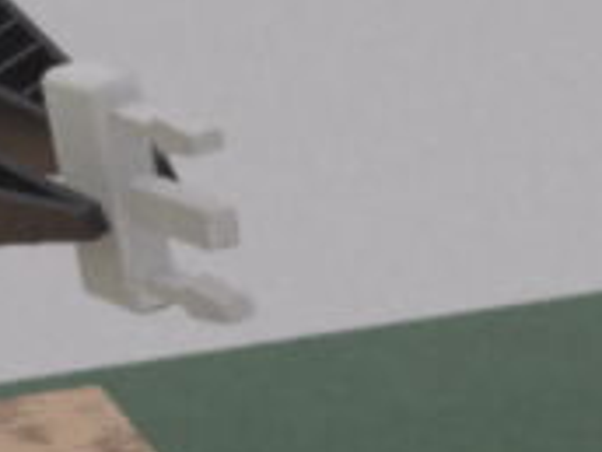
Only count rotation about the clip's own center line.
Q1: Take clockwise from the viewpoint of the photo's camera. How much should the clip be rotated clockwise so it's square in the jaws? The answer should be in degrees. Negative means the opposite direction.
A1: -16
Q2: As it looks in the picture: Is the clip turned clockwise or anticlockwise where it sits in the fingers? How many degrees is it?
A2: 16 deg clockwise
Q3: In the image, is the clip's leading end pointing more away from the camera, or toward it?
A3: toward
